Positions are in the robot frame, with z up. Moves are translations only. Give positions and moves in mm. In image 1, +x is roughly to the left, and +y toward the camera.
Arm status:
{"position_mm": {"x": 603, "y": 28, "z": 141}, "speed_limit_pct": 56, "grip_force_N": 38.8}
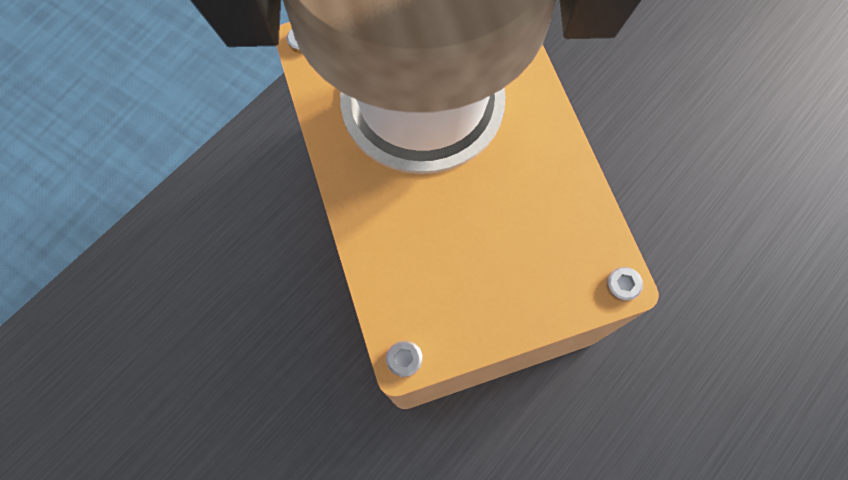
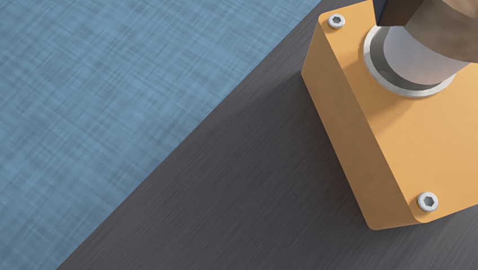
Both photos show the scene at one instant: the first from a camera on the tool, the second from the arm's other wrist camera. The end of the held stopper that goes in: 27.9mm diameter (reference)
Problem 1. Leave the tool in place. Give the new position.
{"x": 603, "y": 28, "z": 141}
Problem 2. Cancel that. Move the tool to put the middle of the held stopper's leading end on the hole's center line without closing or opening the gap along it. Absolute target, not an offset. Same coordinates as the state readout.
{"x": 604, "y": 25, "z": 141}
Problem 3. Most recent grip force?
38.8 N
